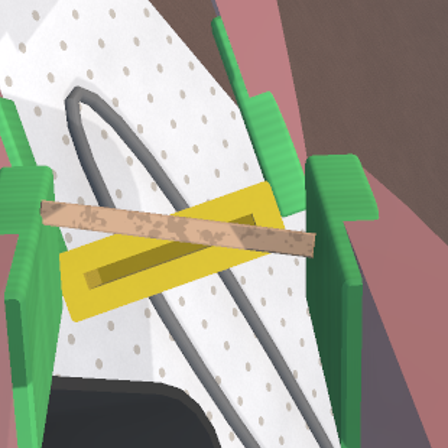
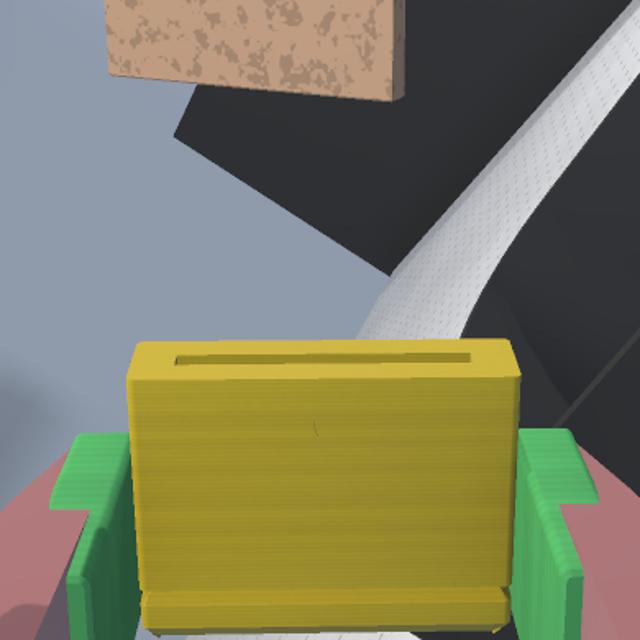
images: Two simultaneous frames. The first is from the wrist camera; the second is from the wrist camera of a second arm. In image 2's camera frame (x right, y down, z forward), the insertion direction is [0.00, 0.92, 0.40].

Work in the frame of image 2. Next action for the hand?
Twist the held plate 27° counterclockwise, as seen from its tail end. Move the held plate 7 mm right and 2 mm away from the camera. Then push it straight in.

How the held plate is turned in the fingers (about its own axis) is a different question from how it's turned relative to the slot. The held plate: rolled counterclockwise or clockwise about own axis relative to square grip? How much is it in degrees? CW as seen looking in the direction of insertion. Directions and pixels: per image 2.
Clockwise, 9°
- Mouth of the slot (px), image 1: (170, 251)
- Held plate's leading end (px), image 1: (196, 227)
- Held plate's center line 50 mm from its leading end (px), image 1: (180, 228)
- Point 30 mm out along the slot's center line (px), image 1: (160, 256)
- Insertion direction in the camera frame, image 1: [0.00, 0.00, 1.00]
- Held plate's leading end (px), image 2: (251, 86)
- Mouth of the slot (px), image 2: (324, 358)
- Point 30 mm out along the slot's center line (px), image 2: (320, 73)
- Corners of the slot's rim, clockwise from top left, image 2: (176, 355), (470, 352), (473, 362), (174, 364)
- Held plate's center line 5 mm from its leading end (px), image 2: (250, 34)
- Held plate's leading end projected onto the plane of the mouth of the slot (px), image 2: (259, 366)
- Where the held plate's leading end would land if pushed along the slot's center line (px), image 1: (202, 226)
